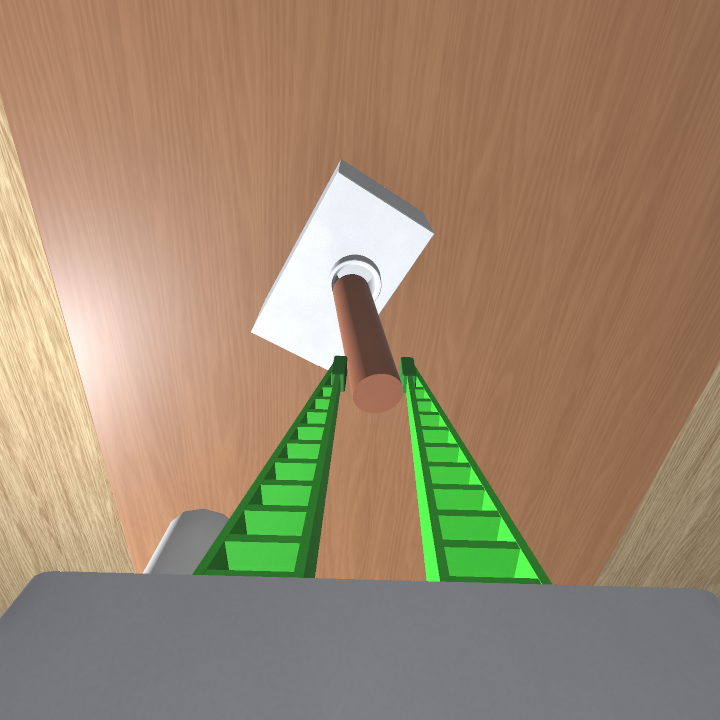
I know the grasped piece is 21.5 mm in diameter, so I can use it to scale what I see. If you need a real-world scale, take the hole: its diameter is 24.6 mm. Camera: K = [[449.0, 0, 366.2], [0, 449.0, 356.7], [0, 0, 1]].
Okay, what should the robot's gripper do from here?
Tilt the grasped piece's back end 8° left and 5° closer to the camera, pivoting on its tip. Move the grasped piece 2 mm right and 2 mm closer to the camera. Then push it straight in.
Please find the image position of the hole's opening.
(355, 285)
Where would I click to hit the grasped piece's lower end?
(351, 290)
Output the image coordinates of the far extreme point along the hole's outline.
(354, 304)
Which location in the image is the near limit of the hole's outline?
(355, 265)
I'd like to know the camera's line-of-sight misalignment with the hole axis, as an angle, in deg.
21°
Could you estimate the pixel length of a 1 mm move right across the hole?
1.7
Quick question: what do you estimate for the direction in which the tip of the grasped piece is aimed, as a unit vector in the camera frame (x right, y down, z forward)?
[-0.15, -0.58, 0.80]
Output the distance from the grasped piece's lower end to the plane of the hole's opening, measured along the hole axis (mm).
4 mm
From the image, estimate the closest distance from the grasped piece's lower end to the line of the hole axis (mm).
3 mm
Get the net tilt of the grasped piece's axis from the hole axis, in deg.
9°
